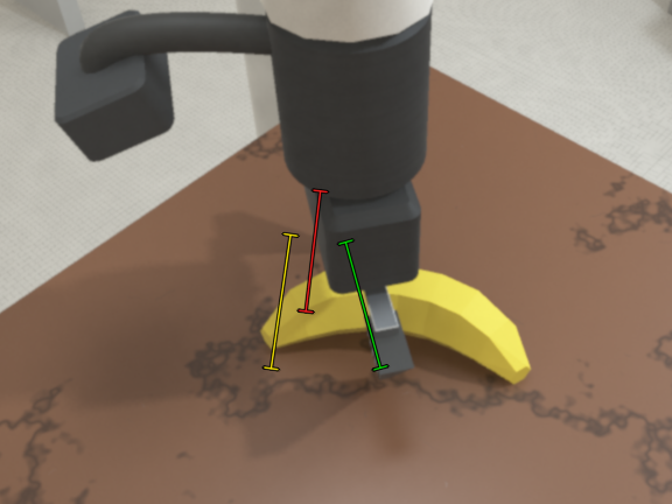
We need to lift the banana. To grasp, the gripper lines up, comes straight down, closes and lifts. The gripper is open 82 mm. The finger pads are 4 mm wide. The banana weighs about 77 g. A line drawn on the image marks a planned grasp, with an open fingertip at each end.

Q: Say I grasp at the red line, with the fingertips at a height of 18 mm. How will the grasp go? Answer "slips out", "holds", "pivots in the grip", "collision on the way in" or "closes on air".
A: collision on the way in
